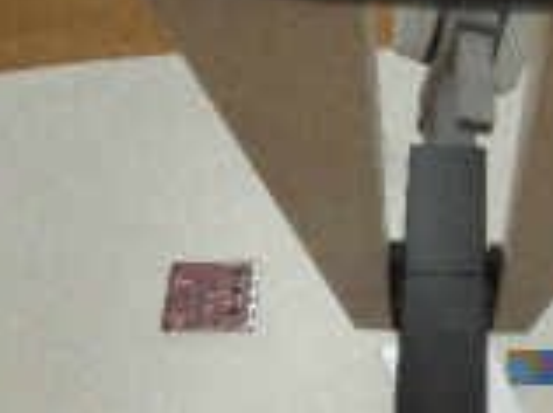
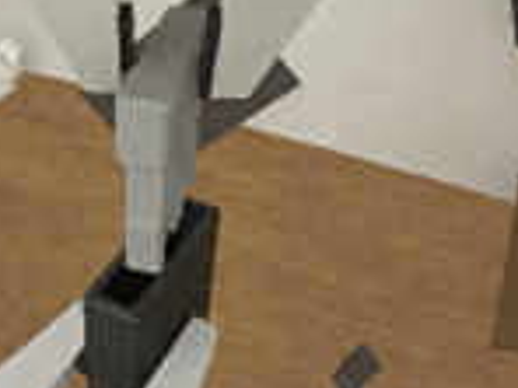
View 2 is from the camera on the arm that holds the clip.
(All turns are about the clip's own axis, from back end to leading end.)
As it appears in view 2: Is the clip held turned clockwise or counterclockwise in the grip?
clockwise
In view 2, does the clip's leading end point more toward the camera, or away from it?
away
